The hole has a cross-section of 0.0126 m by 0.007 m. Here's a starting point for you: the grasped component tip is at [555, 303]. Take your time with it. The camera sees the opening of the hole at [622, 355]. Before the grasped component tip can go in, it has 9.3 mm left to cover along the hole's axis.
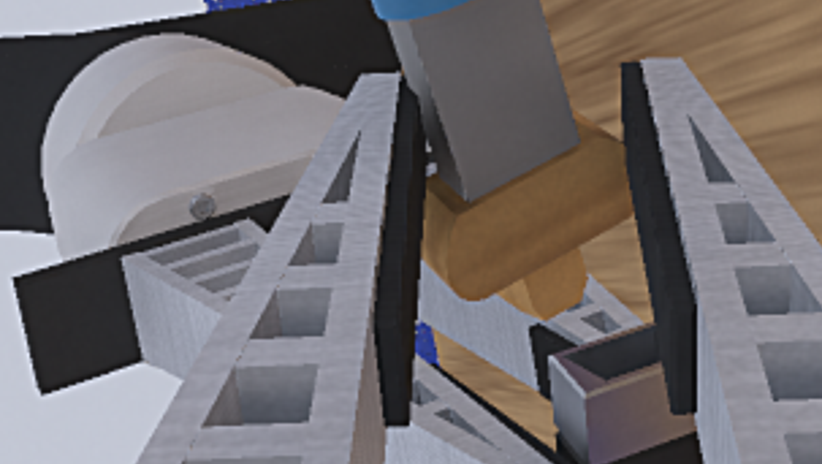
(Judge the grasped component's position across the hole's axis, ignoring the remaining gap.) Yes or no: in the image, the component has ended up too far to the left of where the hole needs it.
Yes
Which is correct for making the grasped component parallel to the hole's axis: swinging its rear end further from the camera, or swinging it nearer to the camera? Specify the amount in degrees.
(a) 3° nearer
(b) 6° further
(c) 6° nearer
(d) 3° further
b
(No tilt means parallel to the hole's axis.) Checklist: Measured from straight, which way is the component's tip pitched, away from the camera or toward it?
The tip is pitched 6° away from the camera.
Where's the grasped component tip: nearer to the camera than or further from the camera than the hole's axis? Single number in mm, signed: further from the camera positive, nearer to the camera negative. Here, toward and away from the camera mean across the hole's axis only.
-2.9
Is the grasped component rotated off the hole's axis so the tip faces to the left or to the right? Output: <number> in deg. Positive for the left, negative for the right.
-10
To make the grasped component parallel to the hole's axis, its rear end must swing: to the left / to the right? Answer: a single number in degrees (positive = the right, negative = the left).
+10
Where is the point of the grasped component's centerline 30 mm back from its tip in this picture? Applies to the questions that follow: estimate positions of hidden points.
[485, 81]
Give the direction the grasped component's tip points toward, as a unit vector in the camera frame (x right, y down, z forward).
[0.27, 0.88, 0.40]
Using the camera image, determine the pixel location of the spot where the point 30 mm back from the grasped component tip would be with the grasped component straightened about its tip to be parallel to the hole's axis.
[533, 61]
